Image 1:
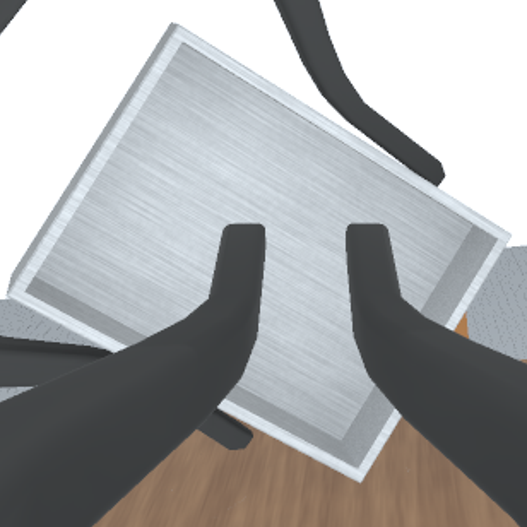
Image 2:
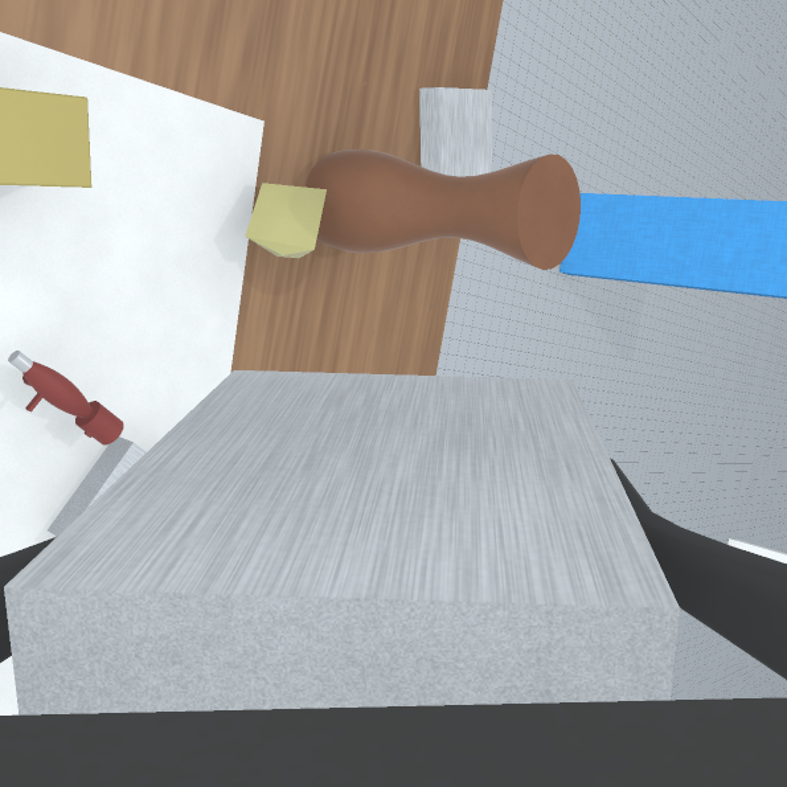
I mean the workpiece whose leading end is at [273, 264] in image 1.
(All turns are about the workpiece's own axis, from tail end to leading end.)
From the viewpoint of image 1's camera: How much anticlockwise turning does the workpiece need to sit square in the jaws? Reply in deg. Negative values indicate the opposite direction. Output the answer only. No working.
-5.1

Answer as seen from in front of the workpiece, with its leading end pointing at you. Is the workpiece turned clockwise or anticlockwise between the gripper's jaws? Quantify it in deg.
Anticlockwise, 5.1°
